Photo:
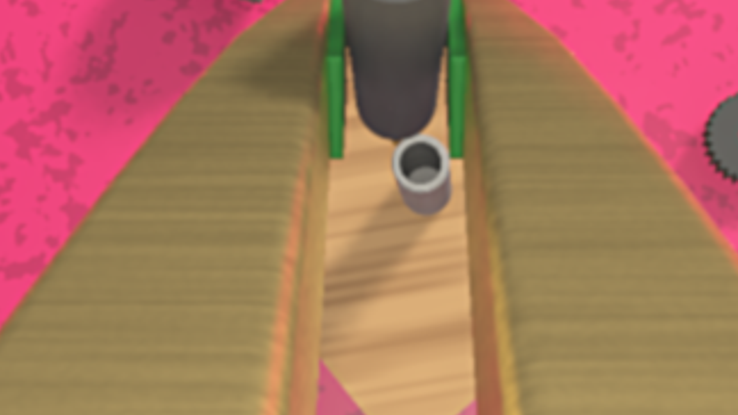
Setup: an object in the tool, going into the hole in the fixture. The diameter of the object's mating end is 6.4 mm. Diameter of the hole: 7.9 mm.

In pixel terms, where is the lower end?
[396, 142]
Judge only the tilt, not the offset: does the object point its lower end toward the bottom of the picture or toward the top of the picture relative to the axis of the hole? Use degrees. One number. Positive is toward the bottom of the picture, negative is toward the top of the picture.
+0.3
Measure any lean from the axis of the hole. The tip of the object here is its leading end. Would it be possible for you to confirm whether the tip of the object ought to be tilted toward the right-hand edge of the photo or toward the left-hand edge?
It ought to be tilted toward the right-hand edge.
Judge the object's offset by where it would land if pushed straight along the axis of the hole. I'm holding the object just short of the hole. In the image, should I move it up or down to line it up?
up
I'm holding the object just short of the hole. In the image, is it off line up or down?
down
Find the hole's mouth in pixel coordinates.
[420, 163]
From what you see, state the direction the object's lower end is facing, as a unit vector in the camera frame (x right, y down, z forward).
[0.00, 0.21, 0.98]
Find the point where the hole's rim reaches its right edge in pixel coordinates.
[442, 162]
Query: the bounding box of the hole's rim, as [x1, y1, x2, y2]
[398, 141, 442, 184]
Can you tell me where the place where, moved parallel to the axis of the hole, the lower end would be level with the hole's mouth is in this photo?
[405, 172]
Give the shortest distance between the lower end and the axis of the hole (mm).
3.2 mm
